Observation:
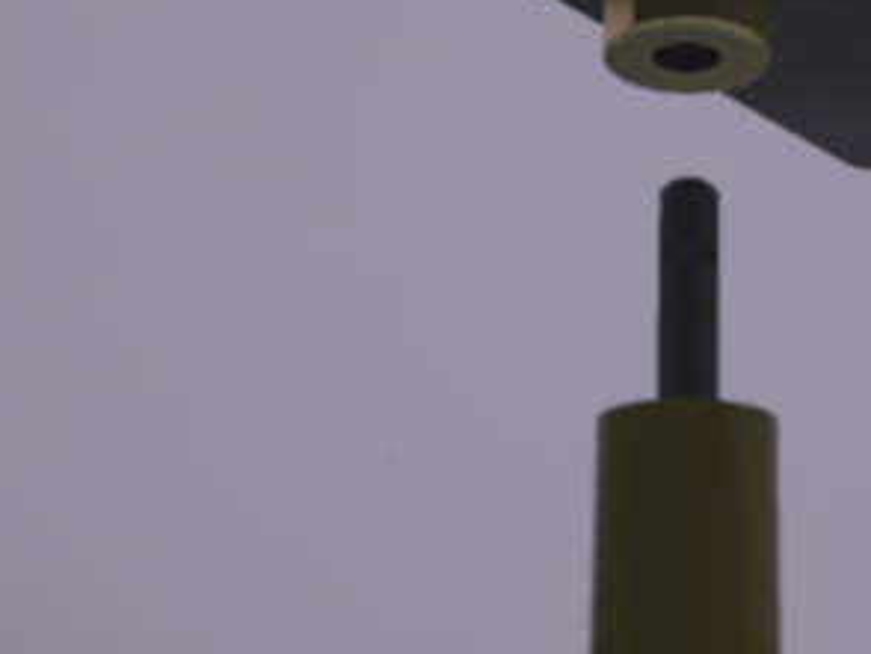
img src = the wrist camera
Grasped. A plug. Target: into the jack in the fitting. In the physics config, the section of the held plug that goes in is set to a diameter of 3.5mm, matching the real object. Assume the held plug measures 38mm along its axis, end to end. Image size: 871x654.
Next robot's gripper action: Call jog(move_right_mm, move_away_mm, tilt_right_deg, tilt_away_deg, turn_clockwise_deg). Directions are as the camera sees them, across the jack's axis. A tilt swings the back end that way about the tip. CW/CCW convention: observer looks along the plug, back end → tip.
jog(-0.2, 0.0, 0, 0, 0)
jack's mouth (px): (686, 57)
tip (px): (689, 184)
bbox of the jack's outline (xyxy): [652, 41, 721, 72]
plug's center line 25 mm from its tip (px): (685, 631)
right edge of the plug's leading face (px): (710, 184)
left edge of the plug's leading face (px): (668, 184)
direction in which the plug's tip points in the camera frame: [0.01, -0.91, 0.42]
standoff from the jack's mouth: 0.0083 m
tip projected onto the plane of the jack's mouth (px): (689, 57)
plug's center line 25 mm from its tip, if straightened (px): (686, 631)
